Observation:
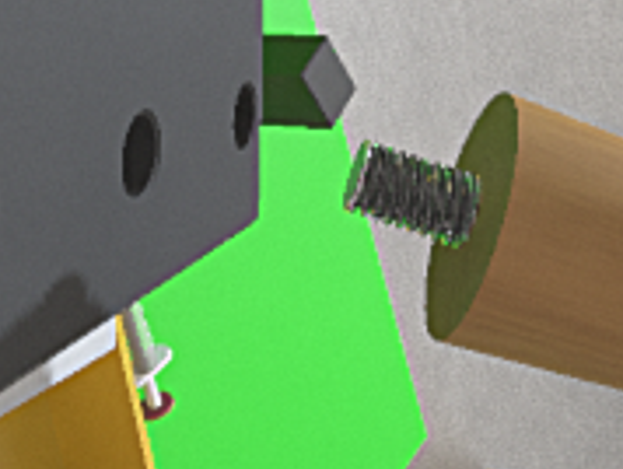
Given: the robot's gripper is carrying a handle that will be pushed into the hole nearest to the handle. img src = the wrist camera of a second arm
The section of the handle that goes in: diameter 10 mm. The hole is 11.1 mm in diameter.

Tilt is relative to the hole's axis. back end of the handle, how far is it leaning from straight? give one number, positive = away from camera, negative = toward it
+22°
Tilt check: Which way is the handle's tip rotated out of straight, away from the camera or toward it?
The tip is rotated 22° toward the camera.
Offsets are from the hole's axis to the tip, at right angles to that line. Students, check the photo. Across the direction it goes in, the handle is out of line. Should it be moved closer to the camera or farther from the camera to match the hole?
Closer
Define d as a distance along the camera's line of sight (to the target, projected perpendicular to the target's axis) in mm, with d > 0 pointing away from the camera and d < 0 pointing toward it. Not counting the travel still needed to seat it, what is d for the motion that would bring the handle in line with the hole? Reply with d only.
-1.8
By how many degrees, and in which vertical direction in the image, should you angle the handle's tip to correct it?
14° down
